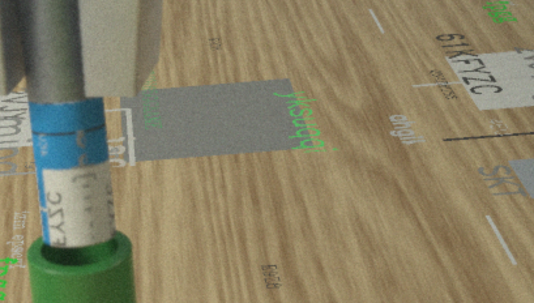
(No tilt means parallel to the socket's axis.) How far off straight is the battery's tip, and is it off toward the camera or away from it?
11°, toward the camera
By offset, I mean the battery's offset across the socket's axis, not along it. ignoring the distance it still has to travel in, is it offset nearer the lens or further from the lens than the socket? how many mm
nearer the lens, 3 mm
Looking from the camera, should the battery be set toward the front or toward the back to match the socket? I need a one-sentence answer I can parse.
It should be set toward the back.
